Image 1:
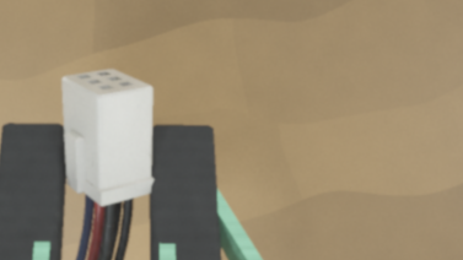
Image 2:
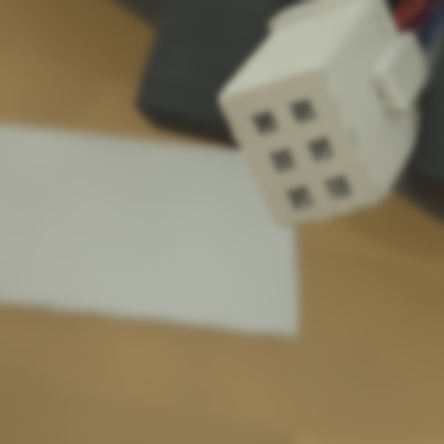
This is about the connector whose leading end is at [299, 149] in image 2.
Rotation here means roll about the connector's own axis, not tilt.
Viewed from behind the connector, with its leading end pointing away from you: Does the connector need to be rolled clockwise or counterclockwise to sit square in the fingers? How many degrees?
31 deg counterclockwise
